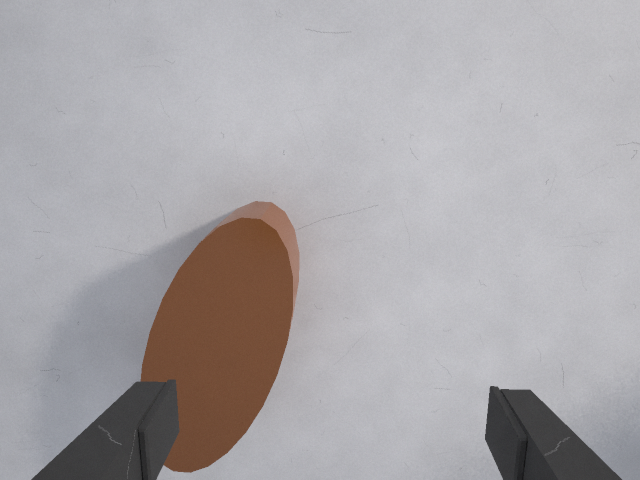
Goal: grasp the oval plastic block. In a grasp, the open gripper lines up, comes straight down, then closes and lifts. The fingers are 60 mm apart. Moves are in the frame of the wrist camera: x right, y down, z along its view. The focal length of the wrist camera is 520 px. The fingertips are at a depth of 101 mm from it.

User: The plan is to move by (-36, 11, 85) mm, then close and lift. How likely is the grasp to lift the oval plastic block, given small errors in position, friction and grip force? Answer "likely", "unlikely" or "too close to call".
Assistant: likely
